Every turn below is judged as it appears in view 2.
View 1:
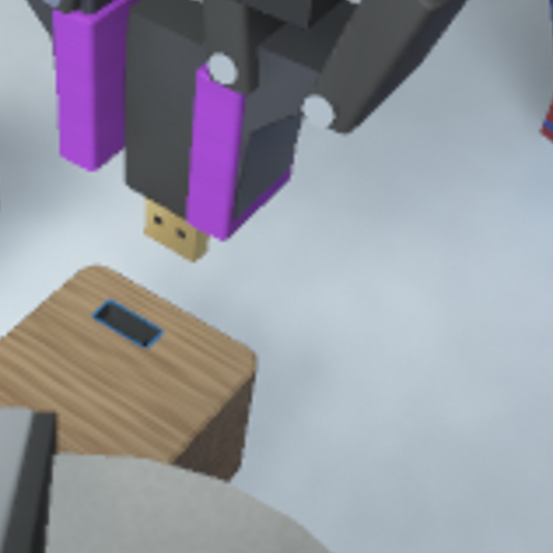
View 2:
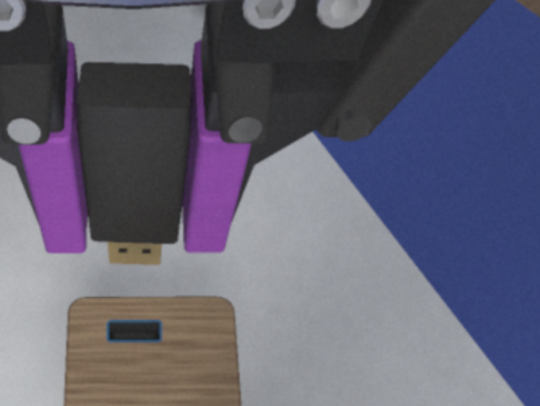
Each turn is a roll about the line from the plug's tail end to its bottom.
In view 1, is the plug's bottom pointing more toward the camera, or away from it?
Away
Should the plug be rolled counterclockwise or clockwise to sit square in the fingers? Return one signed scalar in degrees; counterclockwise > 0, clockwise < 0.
3
